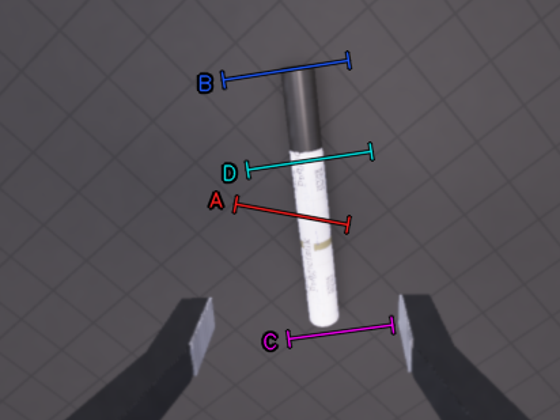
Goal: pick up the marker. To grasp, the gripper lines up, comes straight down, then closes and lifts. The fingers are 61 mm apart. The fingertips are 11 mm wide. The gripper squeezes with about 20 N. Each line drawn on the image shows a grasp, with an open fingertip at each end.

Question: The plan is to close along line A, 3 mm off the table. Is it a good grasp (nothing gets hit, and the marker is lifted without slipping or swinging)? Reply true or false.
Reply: true
